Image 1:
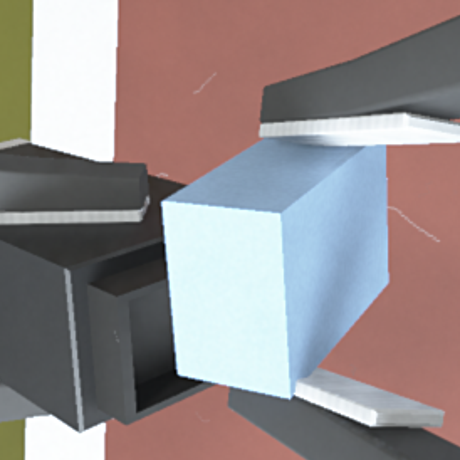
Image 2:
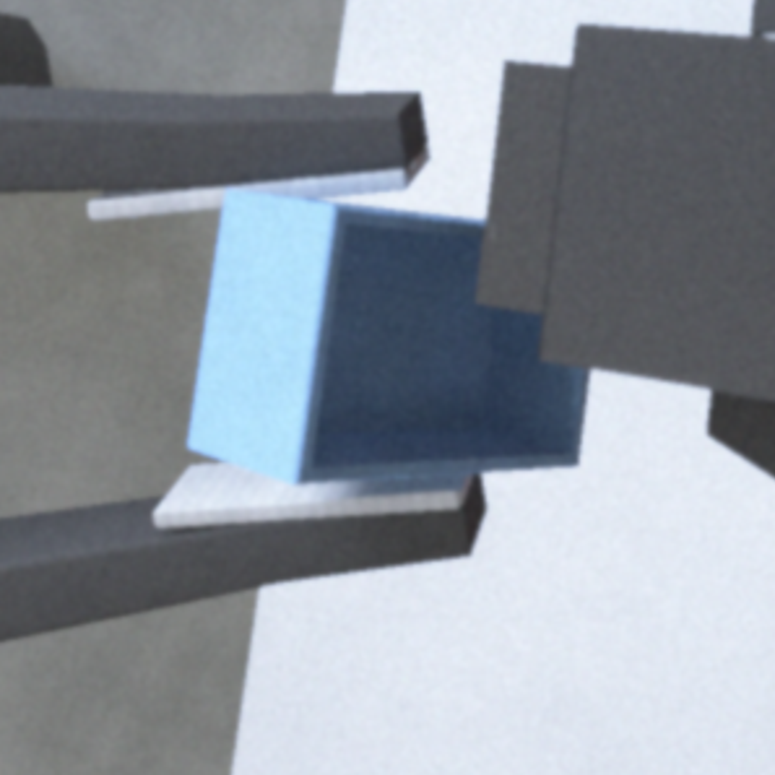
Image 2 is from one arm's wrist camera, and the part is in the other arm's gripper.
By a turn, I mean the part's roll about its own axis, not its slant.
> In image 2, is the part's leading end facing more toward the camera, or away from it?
Toward

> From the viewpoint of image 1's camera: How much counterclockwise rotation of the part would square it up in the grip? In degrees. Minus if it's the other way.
-22

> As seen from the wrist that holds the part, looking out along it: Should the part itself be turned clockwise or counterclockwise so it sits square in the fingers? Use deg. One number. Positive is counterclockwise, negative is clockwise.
-22
